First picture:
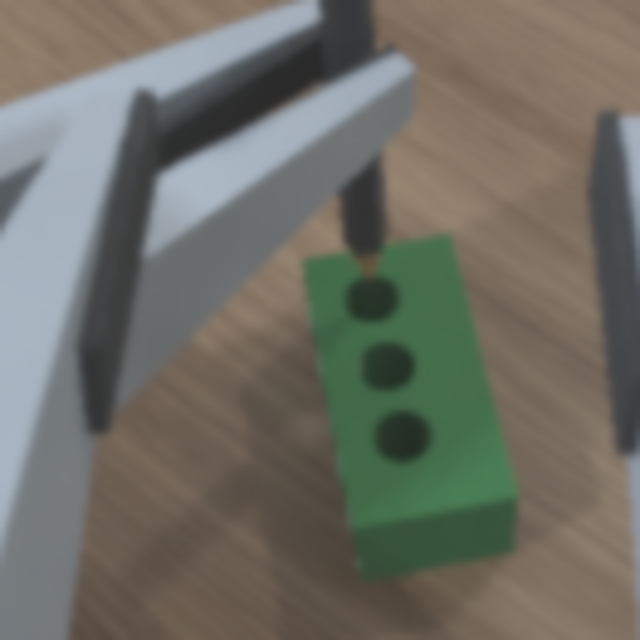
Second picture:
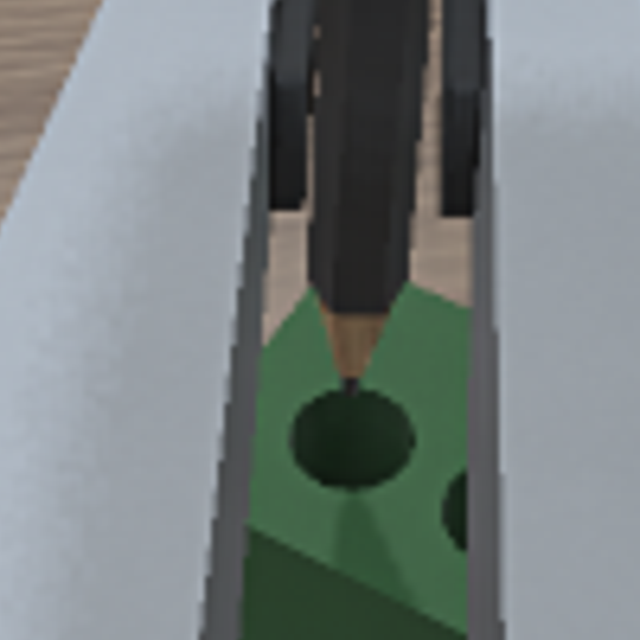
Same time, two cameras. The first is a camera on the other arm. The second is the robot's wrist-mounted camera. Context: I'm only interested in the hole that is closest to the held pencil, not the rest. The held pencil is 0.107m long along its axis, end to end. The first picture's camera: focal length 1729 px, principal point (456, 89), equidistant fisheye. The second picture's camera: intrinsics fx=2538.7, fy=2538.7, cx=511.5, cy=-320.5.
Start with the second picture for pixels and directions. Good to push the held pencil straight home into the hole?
Yes. It's lined up and straight, so guide it straight in.
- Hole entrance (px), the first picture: (372, 299)
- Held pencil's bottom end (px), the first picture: (369, 281)
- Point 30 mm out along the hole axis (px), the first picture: (365, 208)
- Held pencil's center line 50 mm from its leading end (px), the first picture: (355, 122)
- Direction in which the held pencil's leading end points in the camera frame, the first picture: [0.00, 0.60, 0.80]
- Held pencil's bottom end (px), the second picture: (349, 393)
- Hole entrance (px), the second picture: (352, 438)
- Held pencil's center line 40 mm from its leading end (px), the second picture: (372, 55)
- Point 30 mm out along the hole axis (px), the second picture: (362, 194)
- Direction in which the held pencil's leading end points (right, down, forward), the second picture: [-0.08, 0.80, 0.59]
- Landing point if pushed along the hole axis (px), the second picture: (347, 438)
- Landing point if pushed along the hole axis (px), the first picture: (370, 297)
